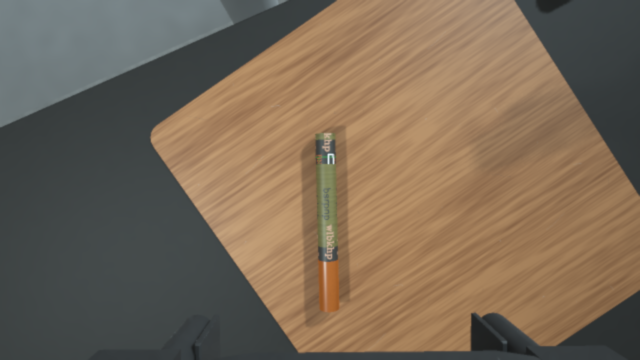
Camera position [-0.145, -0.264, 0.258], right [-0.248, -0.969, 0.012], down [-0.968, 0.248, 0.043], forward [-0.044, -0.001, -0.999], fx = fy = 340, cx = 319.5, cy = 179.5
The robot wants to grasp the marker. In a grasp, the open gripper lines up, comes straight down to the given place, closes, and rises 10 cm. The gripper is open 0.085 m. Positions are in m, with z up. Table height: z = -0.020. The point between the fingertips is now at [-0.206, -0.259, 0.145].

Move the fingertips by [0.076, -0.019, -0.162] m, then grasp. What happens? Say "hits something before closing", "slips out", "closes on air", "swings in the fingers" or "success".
success

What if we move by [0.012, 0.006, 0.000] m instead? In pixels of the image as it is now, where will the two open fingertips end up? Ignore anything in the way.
[194, 313] and [445, 311]

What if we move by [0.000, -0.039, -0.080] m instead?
[325, 255] and [472, 254]
